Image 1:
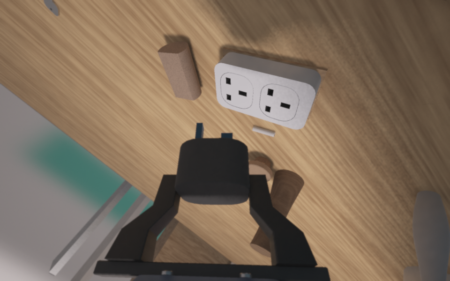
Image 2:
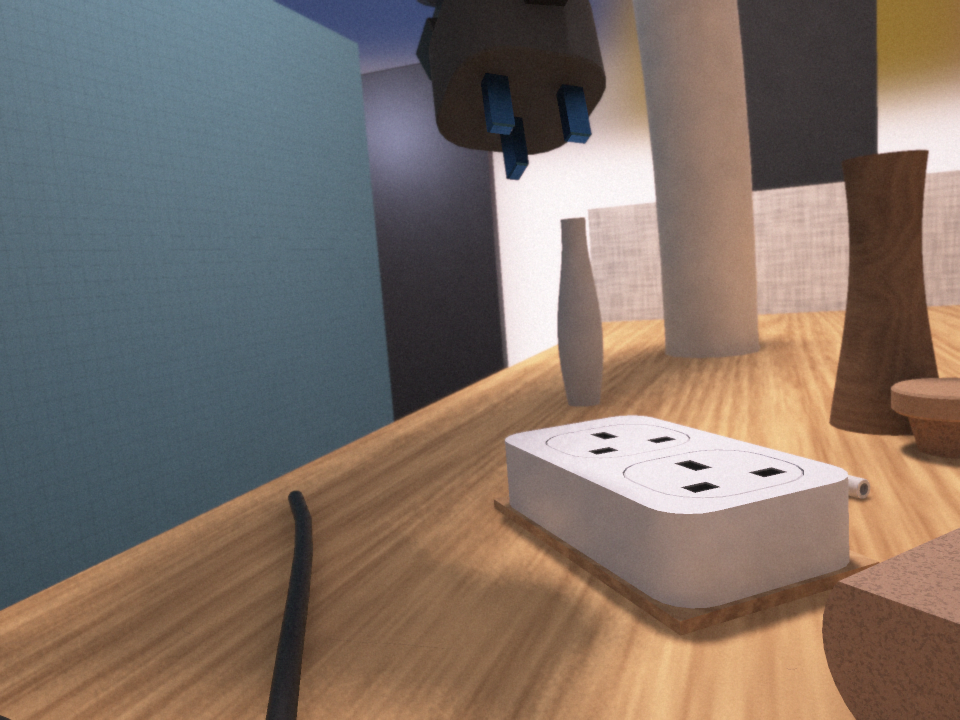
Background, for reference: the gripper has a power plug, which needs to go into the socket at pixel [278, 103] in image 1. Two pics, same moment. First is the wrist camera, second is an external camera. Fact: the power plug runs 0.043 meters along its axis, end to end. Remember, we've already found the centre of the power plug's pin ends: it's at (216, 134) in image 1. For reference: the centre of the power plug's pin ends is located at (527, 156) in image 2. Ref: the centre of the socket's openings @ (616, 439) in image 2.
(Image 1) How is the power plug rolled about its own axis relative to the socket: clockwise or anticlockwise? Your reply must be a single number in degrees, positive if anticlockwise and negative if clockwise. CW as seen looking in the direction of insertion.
-2

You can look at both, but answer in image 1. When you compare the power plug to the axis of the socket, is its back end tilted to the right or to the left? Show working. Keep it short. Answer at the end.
Leading end at (216, 134)
30 mm back along its center line: (214, 174)
If it were straight, that would be at (192, 166)
The difference has a component of 22.2 px to the right
At about 1.6 px/mm, that's 22.2 / 1.6 = 13.9 mm
Its back end leans asin(13.9 / 30) = 28° that way, so its leading end points to the left
Answer: right

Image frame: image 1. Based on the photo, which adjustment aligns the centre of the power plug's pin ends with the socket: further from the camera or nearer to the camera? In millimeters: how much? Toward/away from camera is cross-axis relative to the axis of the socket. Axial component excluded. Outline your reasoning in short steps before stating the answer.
Image 1: leading end at (216, 134), socket at (278, 103)
Image 2: leading end at (527, 156), socket at (616, 439)
Let g be the gap along the axis, d the offset away from image 1's camera, and s the offset to the right in image 1
s ≈ -30.1 mm
In image 1 it looks 36.6 mm out along the axis: 0.66 g + 0.74 d + 0.07 s = 36.6
In image 2 it looks 77.9 mm out along the axis: 0.97 g + 0.05 d + 0.23 s = 77.9
Solving: g = 88.8 mm, d = -26.9 mm
Answer: further, 26.9 mm

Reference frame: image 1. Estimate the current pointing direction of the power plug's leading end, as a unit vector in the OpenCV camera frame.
[0.03, -0.86, 0.51]

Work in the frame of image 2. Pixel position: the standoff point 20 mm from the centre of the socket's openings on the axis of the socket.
(613, 380)

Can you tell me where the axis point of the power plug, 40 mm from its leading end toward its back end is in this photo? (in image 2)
(510, 42)

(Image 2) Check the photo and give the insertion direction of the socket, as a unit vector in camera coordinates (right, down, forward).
[0.08, 0.99, 0.13]

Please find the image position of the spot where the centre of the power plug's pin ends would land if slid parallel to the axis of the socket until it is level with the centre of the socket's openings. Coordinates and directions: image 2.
(548, 471)

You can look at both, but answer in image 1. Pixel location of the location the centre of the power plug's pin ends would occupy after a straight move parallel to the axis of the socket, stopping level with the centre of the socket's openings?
(263, 68)
